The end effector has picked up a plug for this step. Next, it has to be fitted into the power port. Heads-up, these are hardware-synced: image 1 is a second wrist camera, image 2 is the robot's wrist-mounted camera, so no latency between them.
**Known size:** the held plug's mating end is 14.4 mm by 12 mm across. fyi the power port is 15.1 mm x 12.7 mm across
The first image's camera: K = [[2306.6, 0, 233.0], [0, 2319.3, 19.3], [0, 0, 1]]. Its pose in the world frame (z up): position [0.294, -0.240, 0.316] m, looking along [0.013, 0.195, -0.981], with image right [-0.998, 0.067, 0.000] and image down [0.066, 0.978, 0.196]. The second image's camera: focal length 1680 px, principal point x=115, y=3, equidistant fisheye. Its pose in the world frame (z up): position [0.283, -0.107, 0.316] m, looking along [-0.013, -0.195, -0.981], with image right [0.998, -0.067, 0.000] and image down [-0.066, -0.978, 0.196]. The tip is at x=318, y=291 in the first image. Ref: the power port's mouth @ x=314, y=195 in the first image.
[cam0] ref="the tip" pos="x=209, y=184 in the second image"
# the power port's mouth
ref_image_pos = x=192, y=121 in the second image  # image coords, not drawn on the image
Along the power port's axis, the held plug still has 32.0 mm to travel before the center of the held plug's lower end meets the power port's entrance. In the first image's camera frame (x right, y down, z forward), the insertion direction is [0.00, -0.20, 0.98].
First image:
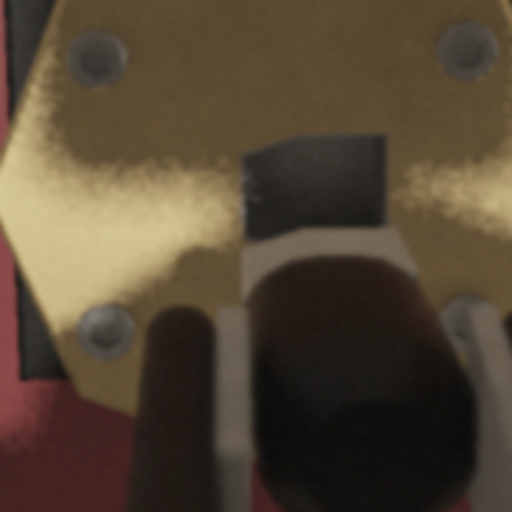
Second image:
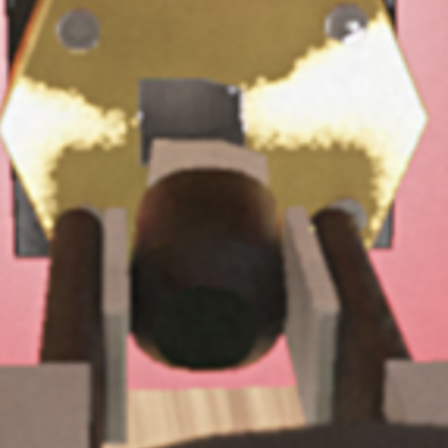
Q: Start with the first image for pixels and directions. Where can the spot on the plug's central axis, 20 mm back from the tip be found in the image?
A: x=341, y=358
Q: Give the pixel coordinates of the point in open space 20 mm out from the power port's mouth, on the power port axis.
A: x=321, y=250
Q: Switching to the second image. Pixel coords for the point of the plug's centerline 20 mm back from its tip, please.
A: x=207, y=241
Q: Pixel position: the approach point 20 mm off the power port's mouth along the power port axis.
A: x=198, y=160
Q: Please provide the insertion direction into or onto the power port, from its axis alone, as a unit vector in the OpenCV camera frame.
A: [0.00, -0.20, 0.98]
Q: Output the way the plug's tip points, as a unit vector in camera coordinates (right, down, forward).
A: [0.06, -0.23, 0.97]
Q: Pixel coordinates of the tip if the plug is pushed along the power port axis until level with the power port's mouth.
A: x=197, y=119
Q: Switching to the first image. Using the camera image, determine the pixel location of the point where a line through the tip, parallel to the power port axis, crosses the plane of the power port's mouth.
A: x=307, y=197
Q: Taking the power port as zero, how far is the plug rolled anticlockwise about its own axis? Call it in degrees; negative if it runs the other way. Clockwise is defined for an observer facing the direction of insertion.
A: -1.3
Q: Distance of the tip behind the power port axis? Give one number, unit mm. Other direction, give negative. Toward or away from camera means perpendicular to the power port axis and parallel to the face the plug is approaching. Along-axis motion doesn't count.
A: 0
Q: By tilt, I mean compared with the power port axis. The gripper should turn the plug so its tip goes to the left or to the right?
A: So the tip goes to the right.
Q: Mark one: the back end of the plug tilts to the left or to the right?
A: right
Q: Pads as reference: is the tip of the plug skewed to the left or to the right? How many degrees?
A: 3.5° left
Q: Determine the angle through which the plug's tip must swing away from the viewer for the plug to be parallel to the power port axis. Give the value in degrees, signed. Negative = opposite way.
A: -1.4
